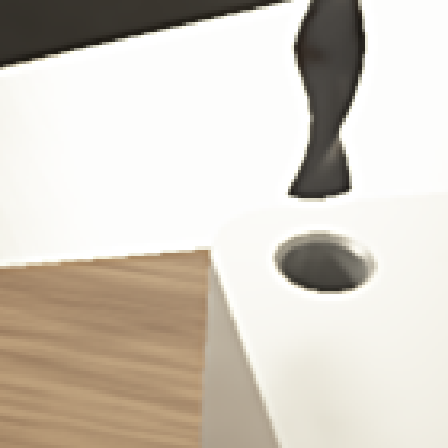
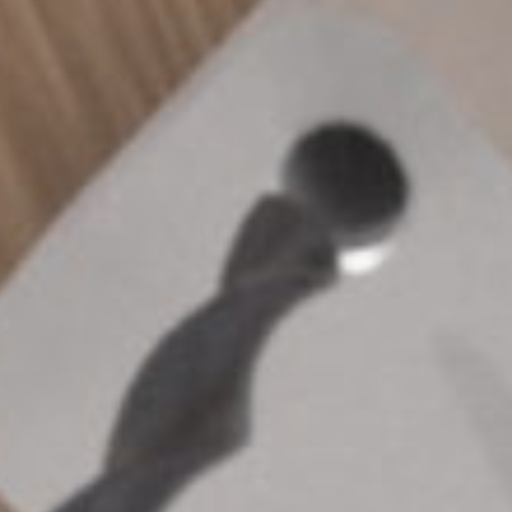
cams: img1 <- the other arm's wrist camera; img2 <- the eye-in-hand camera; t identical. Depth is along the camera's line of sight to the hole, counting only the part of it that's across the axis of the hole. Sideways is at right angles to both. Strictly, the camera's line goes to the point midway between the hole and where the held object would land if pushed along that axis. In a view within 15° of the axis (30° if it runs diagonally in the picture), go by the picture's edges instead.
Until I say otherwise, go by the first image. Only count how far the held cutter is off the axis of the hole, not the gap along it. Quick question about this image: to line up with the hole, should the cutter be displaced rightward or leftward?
It should be displaced rightward.
